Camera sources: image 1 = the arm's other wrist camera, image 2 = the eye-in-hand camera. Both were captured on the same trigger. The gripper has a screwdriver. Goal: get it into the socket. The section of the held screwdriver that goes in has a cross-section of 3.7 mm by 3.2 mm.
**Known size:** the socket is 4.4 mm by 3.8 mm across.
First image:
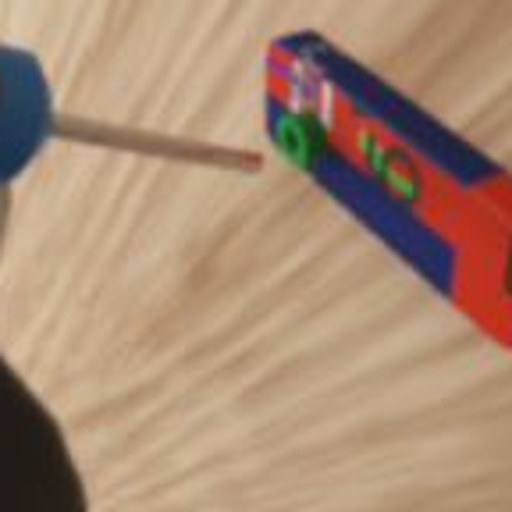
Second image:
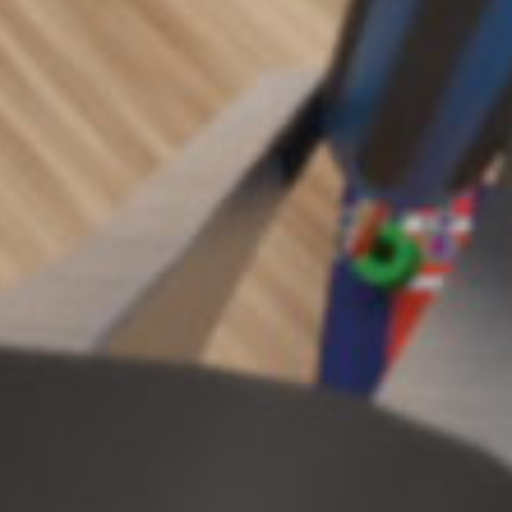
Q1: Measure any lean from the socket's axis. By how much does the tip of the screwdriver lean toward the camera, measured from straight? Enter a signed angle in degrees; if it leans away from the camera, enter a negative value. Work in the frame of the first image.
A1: -18°
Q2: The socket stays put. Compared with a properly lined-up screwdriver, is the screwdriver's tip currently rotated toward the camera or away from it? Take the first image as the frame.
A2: The tip is rotated 18° away from the camera.
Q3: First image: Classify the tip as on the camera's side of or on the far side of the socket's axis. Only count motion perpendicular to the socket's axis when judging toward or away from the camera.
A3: Camera's side
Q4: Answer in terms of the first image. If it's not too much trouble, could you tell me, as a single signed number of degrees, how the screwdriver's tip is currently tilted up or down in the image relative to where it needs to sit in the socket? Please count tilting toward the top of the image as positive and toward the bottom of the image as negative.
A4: -21°
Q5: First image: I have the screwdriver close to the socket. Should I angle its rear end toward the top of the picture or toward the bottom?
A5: Bottom
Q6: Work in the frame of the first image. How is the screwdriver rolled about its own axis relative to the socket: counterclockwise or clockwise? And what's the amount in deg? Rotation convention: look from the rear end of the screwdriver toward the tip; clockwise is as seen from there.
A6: Unclear from this view: probably between 22° clockwise and 22° counterclockwise. I'd look again from closer, or from another side.
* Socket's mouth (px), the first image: (291, 141)
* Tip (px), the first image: (258, 164)
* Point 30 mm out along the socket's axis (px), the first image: (119, 195)
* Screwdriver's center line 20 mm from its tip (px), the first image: (153, 144)
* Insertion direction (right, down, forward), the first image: [0.82, -0.23, 0.52]
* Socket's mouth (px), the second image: (381, 251)
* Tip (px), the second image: (356, 247)
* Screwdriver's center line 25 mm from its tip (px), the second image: (383, 186)
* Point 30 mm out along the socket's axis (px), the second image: (298, 165)
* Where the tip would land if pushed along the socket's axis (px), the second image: (375, 265)
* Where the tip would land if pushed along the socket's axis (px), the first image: (298, 151)
